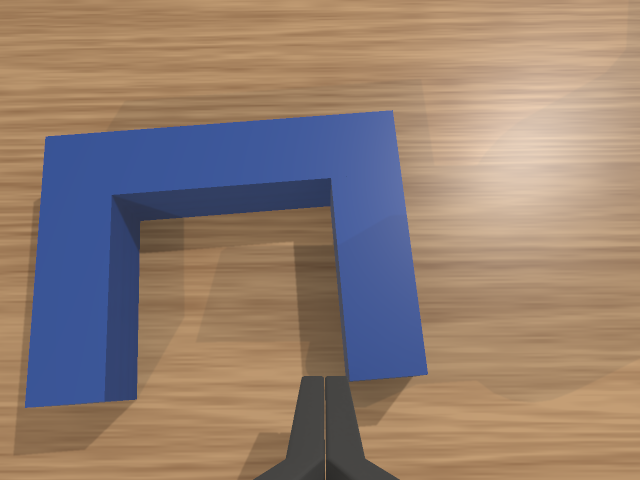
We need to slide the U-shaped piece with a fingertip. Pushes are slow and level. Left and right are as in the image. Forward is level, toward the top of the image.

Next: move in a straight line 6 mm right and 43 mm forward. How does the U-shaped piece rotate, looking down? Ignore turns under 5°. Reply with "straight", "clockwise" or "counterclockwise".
counterclockwise

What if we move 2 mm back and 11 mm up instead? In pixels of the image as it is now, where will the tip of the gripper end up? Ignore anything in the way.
[325, 428]

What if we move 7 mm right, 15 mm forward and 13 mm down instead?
[353, 354]

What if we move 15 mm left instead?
[260, 416]
